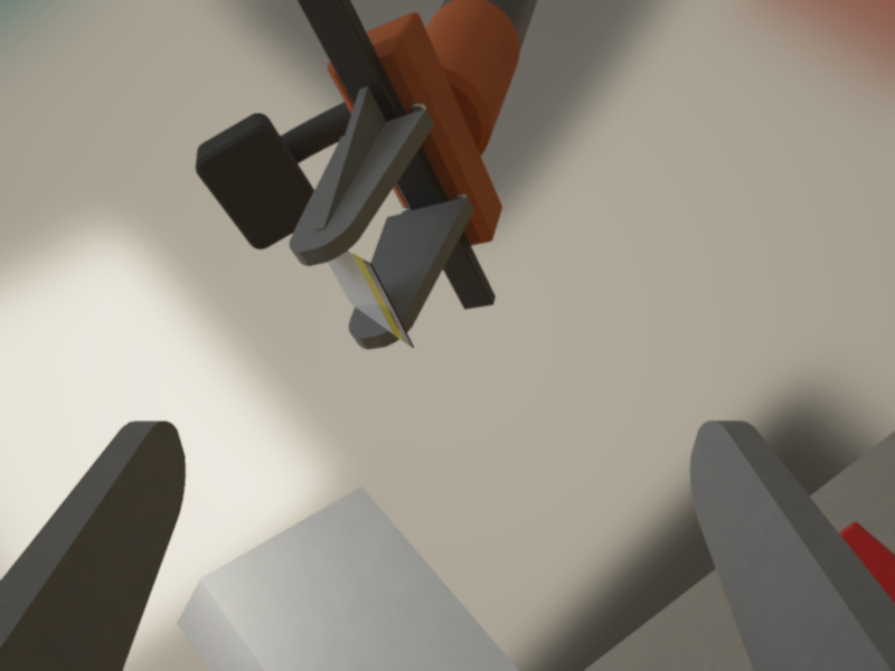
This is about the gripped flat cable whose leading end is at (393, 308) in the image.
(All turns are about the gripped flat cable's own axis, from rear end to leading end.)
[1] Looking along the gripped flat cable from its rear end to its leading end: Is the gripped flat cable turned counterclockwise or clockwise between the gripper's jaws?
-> counterclockwise

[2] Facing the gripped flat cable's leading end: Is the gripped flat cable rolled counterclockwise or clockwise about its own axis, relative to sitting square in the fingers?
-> clockwise

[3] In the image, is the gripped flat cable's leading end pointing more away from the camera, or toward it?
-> toward

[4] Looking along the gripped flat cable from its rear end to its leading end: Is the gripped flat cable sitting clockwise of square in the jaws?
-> no
